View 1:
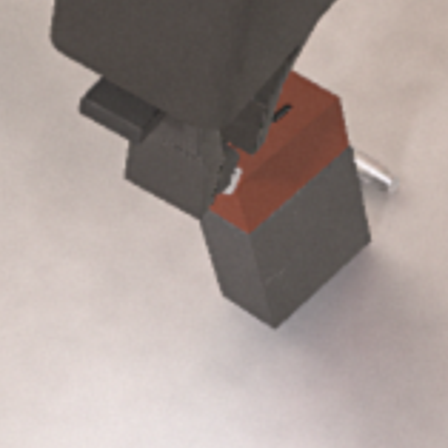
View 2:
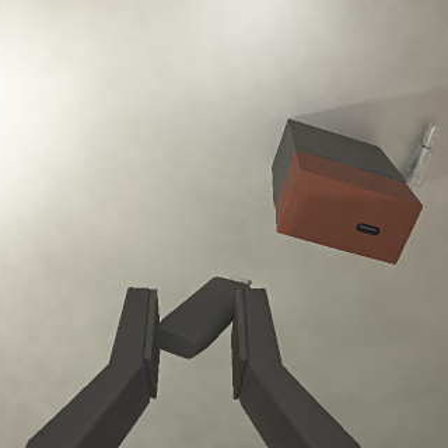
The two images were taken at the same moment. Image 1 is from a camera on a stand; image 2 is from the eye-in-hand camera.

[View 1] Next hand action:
Tilt the held USB connector's back end 17° right and 13° farther from the camera, pivoting on its tip. Twist it 16° clockwise, as seen from its back end. Shift the held USB connector 18 mm right and 40 mm farther from the camera. Then slide it straight in.

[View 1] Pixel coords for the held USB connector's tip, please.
[233, 181]

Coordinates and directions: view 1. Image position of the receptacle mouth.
[280, 113]

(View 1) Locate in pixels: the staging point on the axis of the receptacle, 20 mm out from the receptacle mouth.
[269, 67]

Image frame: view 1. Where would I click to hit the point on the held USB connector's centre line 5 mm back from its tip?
[226, 174]

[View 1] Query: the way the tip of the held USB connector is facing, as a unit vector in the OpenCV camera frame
[0.25, 0.38, 0.89]

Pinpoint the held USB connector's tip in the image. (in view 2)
[240, 280]

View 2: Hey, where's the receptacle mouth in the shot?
[368, 229]

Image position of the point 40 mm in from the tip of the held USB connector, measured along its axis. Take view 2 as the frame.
[174, 342]

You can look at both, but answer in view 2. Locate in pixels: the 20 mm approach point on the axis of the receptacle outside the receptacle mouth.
[380, 258]

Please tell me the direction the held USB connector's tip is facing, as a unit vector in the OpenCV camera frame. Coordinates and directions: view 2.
[0.52, -0.10, 0.85]

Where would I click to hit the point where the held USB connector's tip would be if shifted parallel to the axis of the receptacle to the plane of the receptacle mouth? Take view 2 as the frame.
[243, 254]

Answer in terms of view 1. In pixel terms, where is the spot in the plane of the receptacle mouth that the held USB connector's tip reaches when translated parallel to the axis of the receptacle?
[244, 220]
